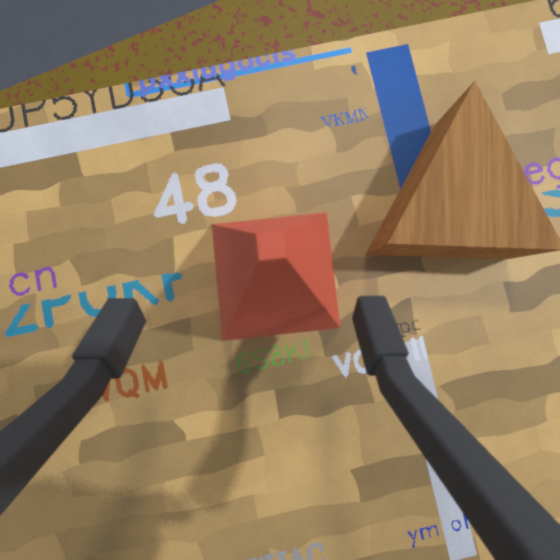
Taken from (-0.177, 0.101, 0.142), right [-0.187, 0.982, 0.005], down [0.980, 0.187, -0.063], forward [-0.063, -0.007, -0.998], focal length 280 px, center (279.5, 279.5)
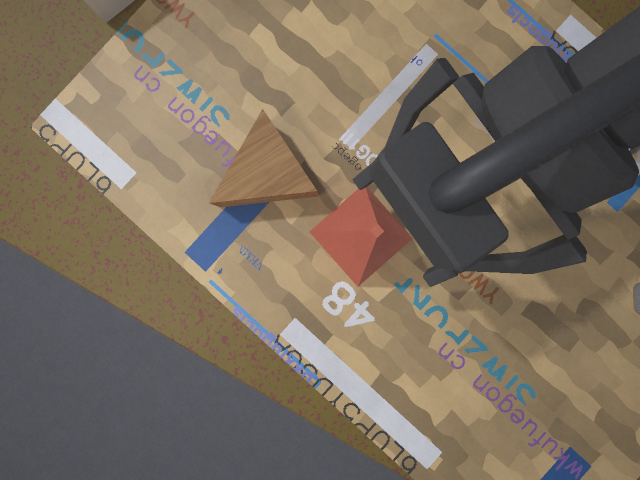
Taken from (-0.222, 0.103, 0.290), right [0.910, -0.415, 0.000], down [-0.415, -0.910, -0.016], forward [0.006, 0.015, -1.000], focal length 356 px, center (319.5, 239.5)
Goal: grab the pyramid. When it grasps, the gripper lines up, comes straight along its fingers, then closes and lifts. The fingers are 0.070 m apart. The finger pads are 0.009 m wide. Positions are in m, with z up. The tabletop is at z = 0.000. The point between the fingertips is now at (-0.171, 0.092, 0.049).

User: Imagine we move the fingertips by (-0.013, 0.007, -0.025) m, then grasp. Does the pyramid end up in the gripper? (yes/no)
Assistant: yes

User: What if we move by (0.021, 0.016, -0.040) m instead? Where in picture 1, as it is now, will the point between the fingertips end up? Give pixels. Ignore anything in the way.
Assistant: (282, 355)
